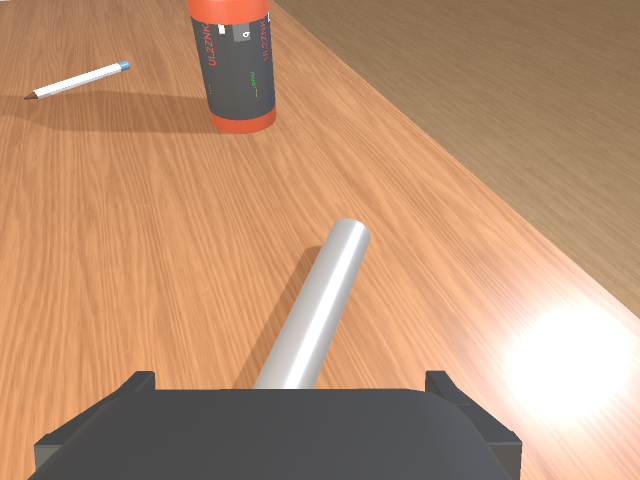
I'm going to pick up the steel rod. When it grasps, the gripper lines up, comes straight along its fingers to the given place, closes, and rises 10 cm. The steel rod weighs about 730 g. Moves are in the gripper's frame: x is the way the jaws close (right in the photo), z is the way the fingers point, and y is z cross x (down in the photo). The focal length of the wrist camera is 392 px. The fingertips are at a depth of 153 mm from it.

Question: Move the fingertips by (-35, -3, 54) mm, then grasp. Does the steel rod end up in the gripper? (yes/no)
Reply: no

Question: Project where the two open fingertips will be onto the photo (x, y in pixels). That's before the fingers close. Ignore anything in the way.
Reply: (130, 332) and (330, 332)

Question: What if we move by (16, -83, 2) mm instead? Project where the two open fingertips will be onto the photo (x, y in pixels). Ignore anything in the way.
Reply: (191, 172) and (471, 173)

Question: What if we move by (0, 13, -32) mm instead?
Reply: (116, 478) and (451, 476)
